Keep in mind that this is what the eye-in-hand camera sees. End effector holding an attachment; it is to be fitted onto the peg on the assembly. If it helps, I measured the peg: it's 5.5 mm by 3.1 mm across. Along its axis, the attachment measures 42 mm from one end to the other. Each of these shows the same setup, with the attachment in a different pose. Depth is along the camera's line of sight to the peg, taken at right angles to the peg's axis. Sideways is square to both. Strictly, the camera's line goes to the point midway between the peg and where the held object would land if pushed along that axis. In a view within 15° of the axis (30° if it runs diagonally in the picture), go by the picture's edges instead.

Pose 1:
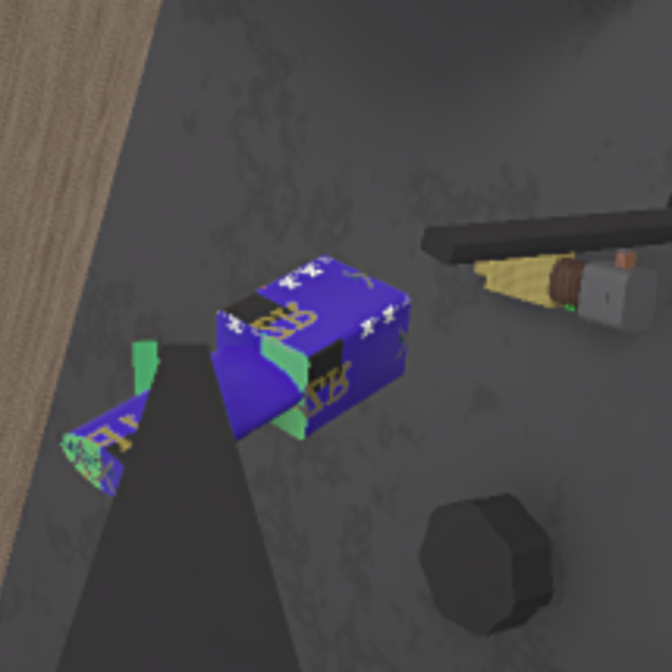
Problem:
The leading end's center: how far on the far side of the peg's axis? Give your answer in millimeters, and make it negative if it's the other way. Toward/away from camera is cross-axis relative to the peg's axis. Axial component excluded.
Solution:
+3
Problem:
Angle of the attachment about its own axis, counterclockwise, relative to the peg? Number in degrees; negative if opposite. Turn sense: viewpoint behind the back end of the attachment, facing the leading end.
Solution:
0
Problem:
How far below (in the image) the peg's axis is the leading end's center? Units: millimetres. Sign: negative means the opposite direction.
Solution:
+7
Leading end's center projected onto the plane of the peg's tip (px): (423, 307)

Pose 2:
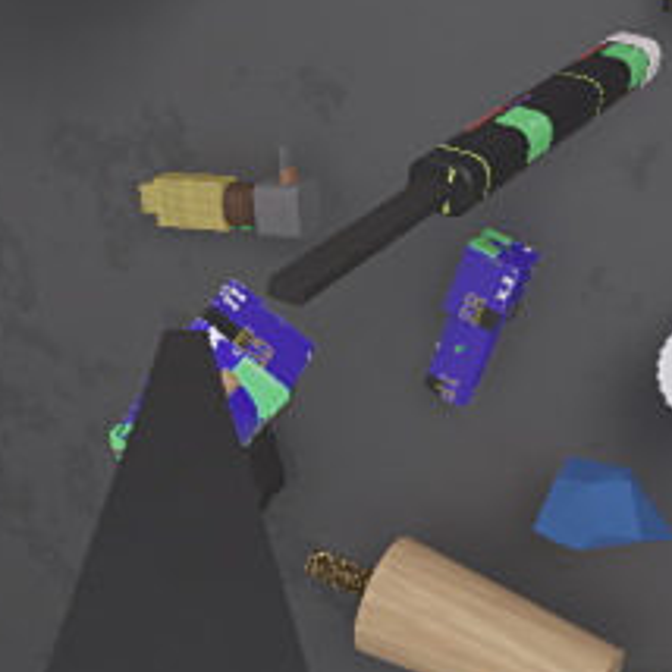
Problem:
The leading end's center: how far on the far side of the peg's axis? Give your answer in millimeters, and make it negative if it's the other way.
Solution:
0
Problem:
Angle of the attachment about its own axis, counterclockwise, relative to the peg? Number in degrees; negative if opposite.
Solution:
-30
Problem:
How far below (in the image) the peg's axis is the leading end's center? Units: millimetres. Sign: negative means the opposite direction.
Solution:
+3
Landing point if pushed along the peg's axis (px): (299, 307)

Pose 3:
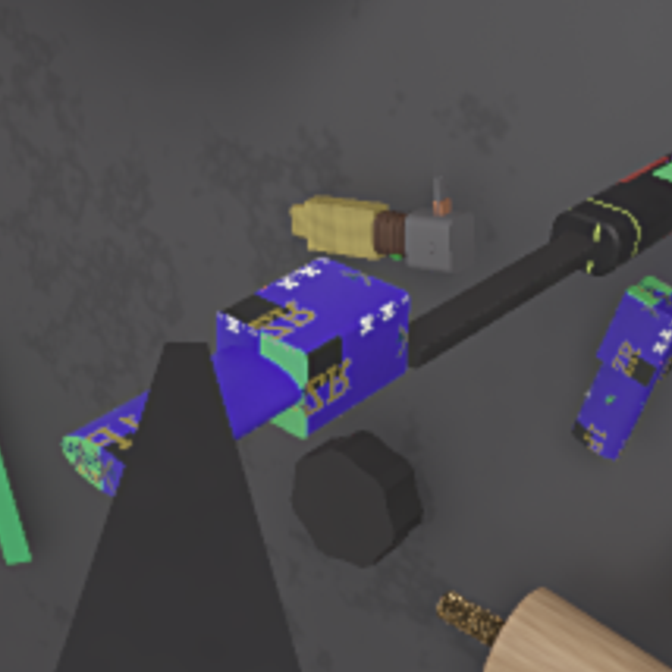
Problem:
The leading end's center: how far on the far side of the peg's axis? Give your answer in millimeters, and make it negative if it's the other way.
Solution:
-7
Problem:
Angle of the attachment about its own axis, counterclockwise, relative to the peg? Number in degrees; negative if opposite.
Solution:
+3
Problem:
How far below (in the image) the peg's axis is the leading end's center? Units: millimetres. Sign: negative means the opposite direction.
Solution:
-6
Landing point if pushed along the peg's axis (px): (413, 287)

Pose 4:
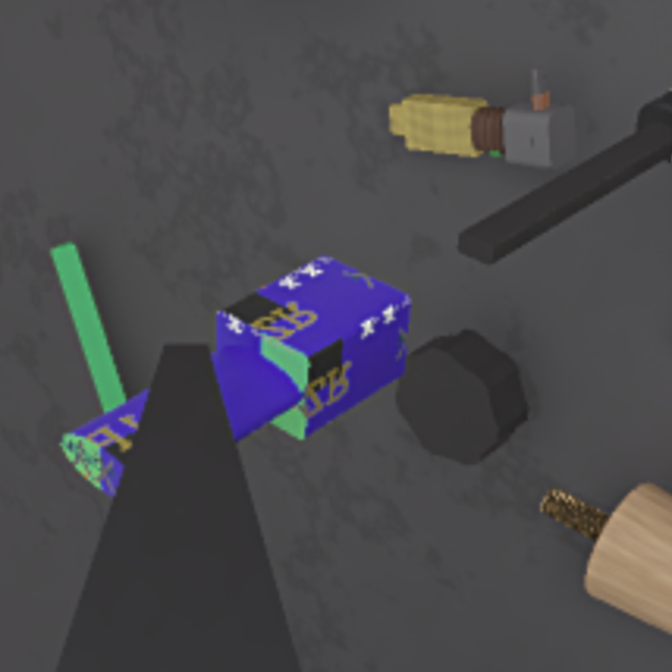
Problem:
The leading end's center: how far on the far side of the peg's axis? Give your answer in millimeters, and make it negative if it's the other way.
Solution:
0
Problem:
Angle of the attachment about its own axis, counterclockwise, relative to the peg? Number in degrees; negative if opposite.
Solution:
0
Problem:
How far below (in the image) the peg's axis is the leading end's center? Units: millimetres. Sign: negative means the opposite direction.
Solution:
0
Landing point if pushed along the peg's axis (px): (475, 248)

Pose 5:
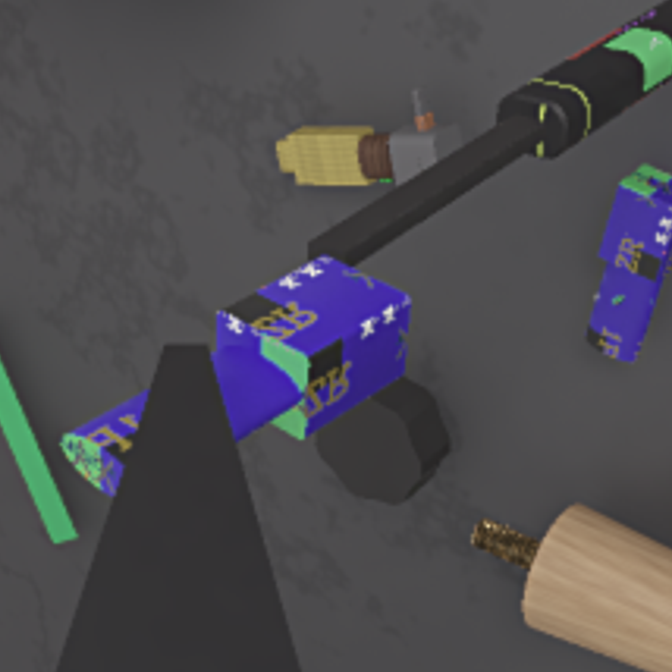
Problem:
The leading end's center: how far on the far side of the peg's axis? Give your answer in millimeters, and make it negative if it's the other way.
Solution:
-1
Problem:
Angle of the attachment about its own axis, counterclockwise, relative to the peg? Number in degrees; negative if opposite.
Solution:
-5
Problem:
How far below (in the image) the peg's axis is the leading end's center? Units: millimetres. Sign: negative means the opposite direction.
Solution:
+8
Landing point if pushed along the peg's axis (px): (366, 312)

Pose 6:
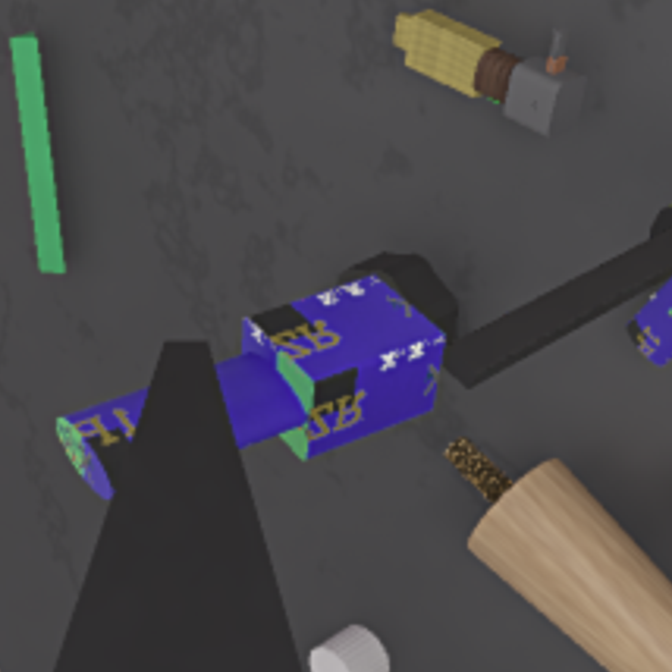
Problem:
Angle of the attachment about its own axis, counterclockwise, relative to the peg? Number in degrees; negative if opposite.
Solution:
+13
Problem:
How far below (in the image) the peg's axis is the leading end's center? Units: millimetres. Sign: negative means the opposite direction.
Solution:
-6
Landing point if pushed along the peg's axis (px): (444, 321)

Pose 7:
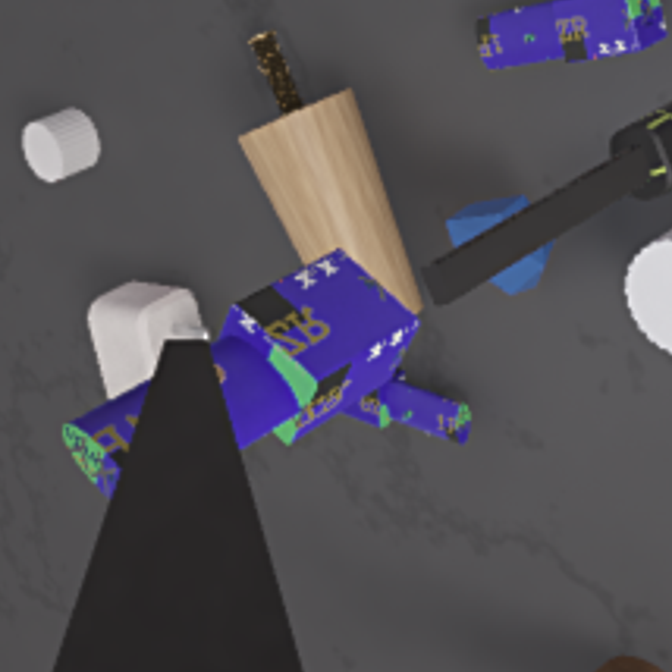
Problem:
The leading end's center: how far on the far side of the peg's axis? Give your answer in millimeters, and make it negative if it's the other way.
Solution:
-1
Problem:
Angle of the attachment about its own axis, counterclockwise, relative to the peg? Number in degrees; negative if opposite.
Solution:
+35
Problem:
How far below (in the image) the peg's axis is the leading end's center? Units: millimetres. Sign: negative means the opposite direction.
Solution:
-1
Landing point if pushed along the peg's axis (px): (434, 272)

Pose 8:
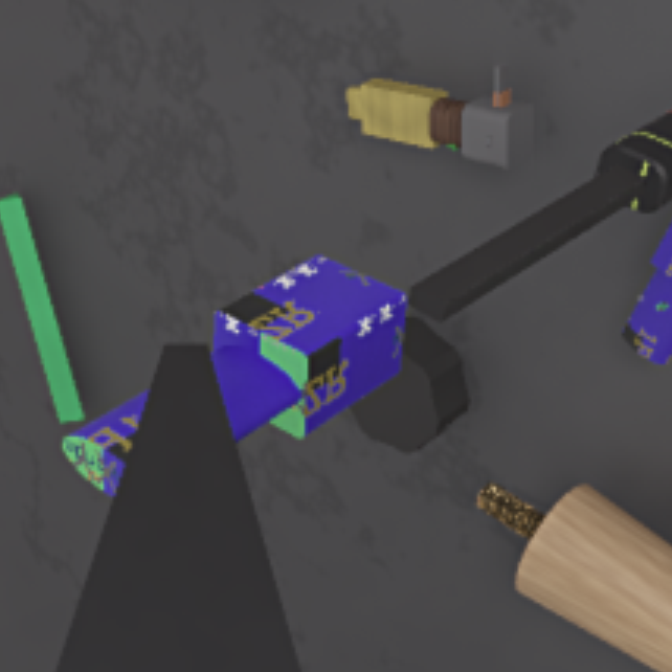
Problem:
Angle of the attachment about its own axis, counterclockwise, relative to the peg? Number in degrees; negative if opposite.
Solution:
+5
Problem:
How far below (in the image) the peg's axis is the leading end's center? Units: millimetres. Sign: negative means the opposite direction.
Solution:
-3
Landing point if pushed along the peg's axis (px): (417, 278)
